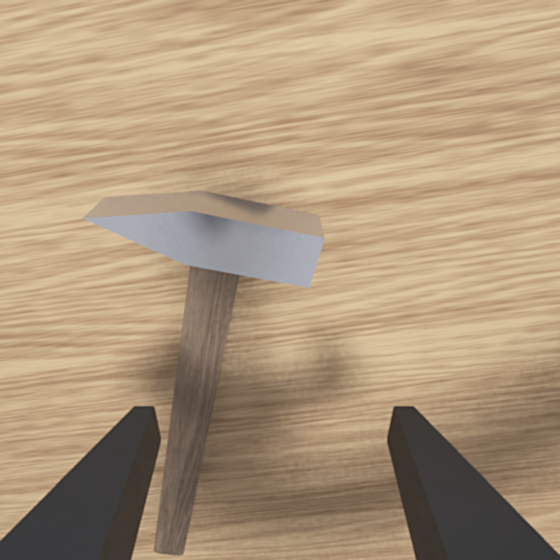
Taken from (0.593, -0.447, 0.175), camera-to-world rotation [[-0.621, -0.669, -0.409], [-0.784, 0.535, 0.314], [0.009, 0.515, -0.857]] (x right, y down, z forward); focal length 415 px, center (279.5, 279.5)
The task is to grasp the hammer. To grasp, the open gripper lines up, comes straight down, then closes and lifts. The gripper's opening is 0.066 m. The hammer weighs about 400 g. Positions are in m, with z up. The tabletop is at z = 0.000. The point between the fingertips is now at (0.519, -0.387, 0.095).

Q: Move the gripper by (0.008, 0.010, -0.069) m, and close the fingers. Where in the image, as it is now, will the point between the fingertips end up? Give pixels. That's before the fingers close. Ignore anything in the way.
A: (245, 293)

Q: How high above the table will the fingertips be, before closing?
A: 0.026 m

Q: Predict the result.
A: The fingers miss it, and close on air.

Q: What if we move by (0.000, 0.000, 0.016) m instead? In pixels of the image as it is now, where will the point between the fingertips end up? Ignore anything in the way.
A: (274, 474)

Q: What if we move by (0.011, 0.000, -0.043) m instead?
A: (256, 311)

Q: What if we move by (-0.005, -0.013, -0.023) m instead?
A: (313, 357)
